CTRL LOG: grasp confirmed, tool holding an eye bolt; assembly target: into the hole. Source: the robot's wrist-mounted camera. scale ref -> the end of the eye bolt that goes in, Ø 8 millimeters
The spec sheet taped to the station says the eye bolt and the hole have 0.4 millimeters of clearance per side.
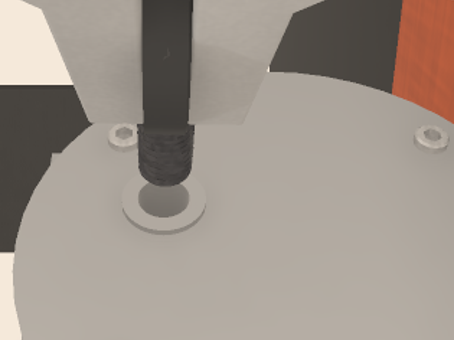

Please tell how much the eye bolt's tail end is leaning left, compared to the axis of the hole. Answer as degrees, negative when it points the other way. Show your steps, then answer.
Tip at (165, 166)
20 mm back along its center line: (166, 71)
If it were straight, that would be at (165, 57)
The difference has a component of 1.5 px right
At about 7.84 px/mm, that's 1.5 / 7.84 = 0.2 mm
Its tail end leans asin(0.2 / 20) = 1° that way, so its tip points left
Final answer: -1
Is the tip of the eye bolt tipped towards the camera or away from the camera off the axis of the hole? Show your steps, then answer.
If it were straight, the eye bolt would be seen about 45° from end-on
It's seen about 37° from end-on
Its tail end leans 45 - 37 = 8° towards the camera, so its tip points away from the camera
Final answer: away
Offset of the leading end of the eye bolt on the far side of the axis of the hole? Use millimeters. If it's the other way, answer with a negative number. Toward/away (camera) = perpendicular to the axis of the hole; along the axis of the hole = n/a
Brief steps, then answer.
Tip at (165, 166), hole at (163, 197)
Gap along the axis ≈ 17.7 mm
Pushed straight in, it lands at (165, 242)
Its miss has a component of 44.8 px towards the camera
Scale that way ≈ 4.58 px/mm
Offset = 44.8 / 4.58 = 9.8 mm
Final answer: -9.8
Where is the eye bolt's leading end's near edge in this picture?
(165, 187)
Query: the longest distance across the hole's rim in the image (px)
52 px
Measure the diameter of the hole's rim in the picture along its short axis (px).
38 px
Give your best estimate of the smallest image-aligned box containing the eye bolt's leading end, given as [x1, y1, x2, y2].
[139, 145, 191, 187]
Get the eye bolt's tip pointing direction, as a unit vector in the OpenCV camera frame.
[-0.01, 0.63, 0.78]
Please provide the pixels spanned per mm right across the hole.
5.8
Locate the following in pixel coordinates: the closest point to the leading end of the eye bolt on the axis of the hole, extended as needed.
(163, 121)
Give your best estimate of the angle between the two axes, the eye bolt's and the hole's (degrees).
8 degrees
